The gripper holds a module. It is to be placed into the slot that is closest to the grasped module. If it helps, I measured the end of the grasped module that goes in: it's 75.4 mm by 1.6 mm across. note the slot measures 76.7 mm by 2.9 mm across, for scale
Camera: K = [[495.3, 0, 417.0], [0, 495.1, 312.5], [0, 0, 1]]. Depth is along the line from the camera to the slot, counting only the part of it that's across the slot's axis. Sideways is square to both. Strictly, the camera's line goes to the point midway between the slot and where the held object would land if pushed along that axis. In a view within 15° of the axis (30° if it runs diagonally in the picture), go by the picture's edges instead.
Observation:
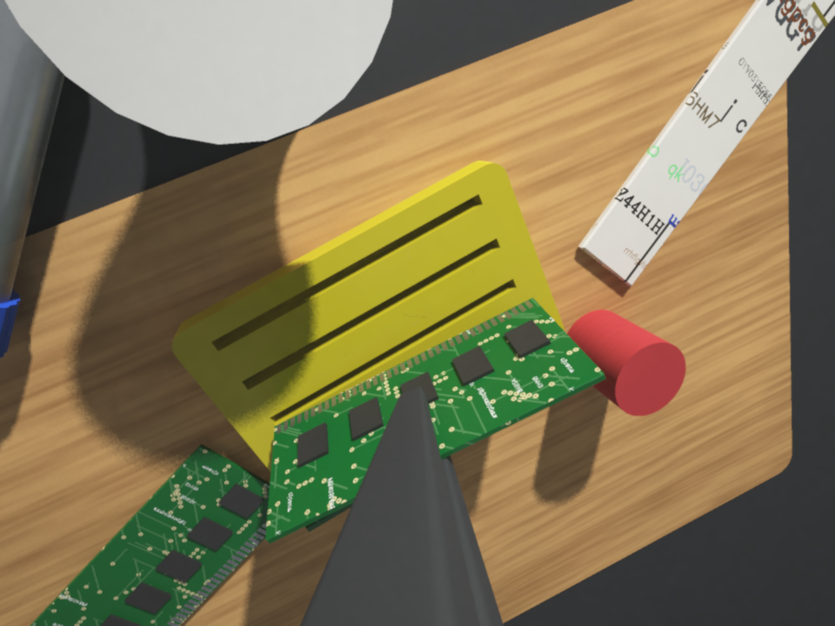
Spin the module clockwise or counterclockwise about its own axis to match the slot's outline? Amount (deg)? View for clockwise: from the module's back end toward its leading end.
0°
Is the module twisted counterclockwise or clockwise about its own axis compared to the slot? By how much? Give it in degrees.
0°
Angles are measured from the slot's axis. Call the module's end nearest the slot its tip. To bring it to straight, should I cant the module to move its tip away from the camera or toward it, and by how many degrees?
Tip away from the camera, 4°
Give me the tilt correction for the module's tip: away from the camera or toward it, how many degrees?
Away from the camera, 4°
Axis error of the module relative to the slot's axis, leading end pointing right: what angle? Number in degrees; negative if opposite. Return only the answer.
7
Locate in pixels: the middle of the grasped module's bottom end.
[403, 364]
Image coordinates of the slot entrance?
[396, 351]
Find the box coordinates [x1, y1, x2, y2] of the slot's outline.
[270, 279, 515, 424]
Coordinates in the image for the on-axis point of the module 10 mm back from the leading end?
[410, 386]
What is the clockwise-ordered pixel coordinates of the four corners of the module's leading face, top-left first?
[280, 422], [526, 300], [528, 304], [283, 426]
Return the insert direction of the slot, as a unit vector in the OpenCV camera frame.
[-0.27, -0.34, 0.90]
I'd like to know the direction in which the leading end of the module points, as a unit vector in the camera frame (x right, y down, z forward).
[-0.20, -0.45, 0.87]
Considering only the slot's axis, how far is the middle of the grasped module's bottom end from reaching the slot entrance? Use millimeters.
7.8 mm
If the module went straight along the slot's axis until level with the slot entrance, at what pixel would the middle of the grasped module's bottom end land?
[396, 351]
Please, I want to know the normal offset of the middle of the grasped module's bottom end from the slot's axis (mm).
0.3
